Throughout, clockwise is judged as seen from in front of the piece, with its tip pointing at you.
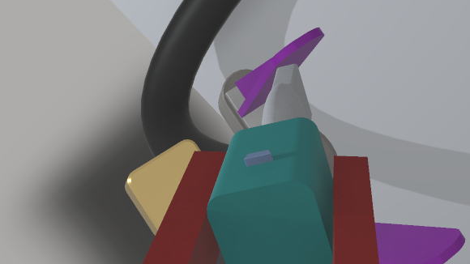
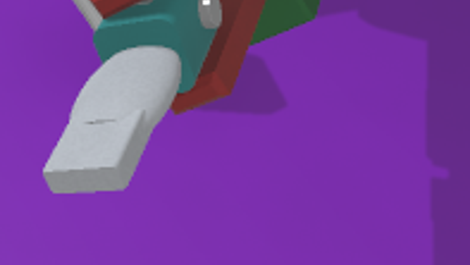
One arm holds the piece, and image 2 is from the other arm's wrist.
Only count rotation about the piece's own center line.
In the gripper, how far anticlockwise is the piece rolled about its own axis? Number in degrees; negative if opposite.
-15.9
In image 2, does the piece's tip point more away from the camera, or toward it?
toward
